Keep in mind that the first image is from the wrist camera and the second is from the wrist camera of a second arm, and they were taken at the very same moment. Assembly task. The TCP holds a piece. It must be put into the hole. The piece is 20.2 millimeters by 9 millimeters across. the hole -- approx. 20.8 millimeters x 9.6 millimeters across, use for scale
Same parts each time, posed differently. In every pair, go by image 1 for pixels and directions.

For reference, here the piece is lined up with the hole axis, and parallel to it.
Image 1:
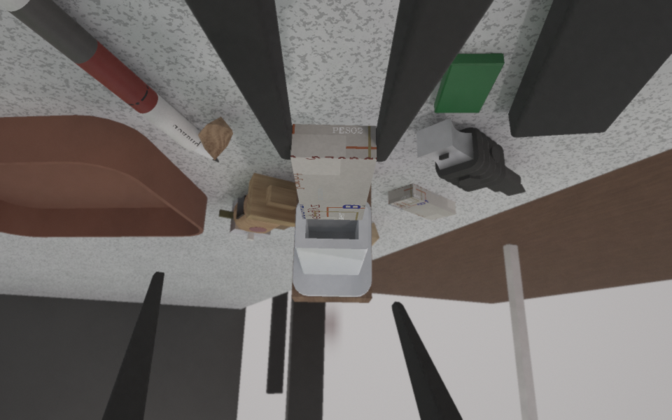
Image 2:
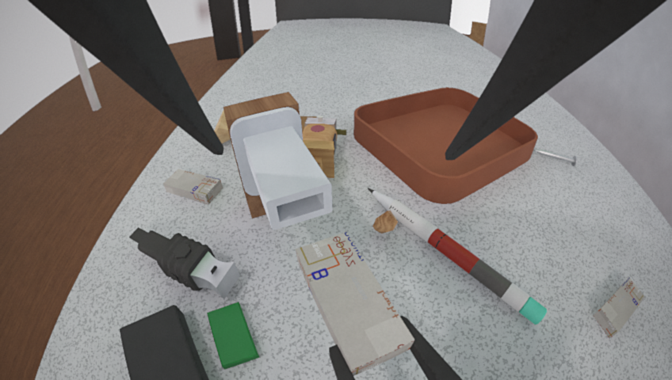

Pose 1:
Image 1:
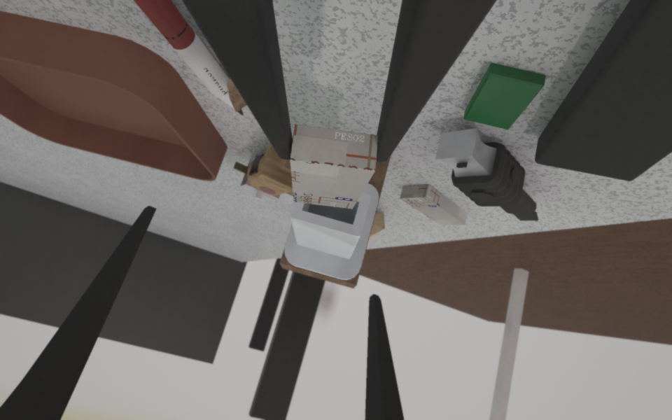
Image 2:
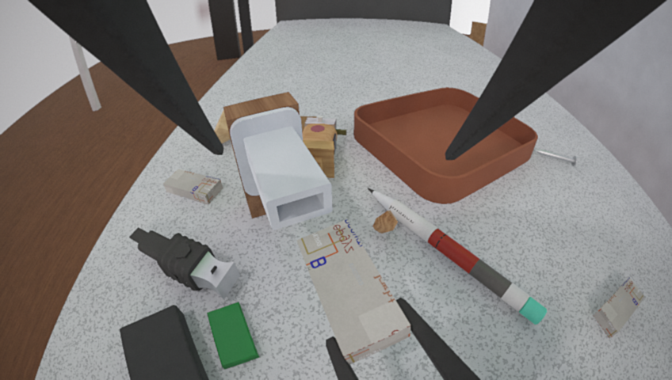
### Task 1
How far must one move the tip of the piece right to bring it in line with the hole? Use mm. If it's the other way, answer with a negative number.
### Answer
+2.7
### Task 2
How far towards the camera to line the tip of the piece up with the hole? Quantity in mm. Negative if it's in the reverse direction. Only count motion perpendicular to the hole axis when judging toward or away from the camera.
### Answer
-1.4
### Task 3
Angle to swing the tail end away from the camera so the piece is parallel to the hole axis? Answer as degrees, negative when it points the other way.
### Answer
+4
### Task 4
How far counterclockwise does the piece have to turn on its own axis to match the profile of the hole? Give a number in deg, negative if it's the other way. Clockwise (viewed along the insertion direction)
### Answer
-10

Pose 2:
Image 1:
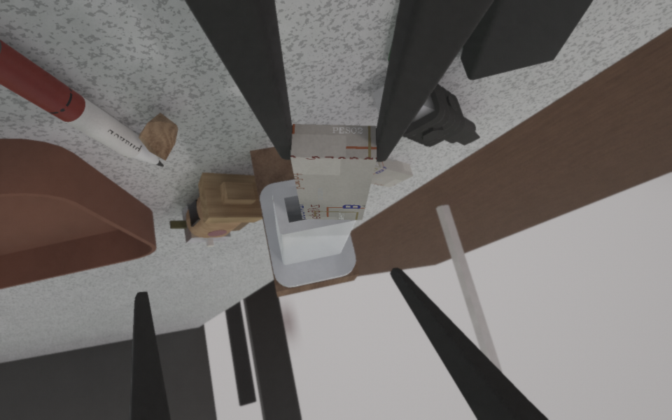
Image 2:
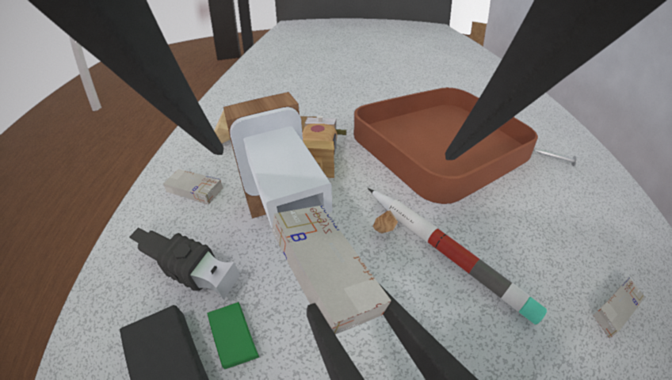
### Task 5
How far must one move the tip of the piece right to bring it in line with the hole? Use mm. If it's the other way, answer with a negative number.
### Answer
-6.4
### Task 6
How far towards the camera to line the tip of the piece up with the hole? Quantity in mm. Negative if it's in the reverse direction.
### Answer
-3.0
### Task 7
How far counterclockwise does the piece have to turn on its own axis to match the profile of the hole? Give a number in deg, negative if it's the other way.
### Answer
+14
